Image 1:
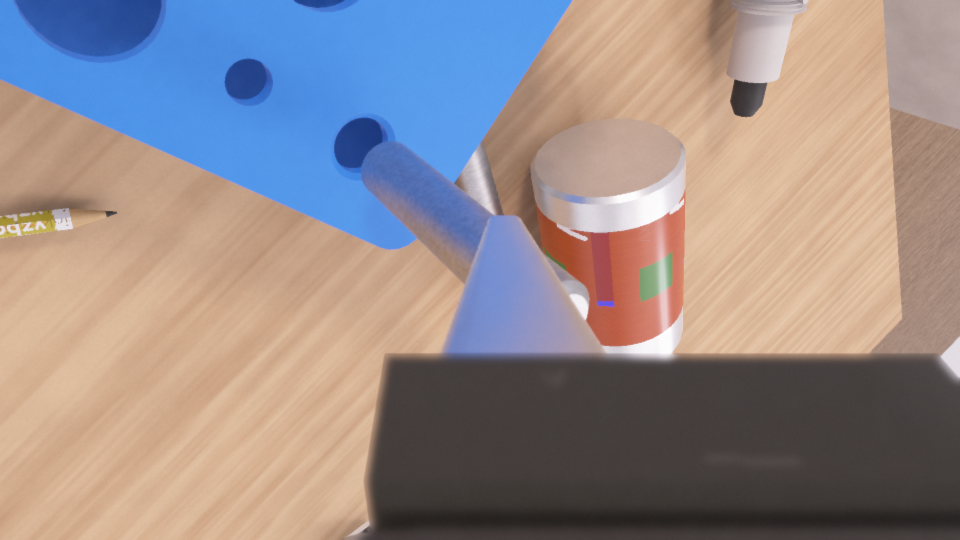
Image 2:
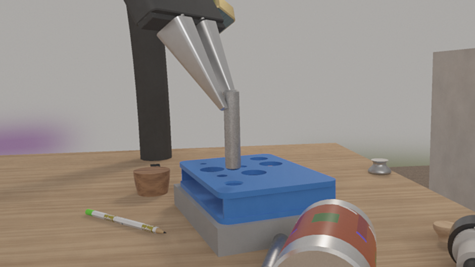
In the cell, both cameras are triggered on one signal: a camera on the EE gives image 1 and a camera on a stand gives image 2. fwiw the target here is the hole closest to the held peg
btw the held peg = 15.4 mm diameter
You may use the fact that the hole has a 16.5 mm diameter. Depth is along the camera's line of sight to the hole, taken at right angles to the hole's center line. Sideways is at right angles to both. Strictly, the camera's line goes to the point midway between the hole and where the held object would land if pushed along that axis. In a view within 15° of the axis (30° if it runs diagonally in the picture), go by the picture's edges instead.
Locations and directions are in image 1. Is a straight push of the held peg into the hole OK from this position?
Yes. It's lined up and straight, so push it straight in.
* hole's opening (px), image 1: (363, 147)
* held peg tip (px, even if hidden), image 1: (385, 166)
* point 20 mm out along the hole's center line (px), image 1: (394, 174)
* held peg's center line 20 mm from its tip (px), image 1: (419, 196)
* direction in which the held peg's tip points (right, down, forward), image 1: [-0.51, -0.48, 0.71]
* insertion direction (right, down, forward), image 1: [-0.51, -0.48, 0.71]
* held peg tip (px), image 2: (233, 169)
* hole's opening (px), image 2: (233, 183)
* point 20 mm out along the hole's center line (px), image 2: (233, 163)
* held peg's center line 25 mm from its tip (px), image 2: (232, 143)
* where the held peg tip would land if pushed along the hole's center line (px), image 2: (233, 183)
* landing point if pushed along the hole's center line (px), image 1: (363, 147)
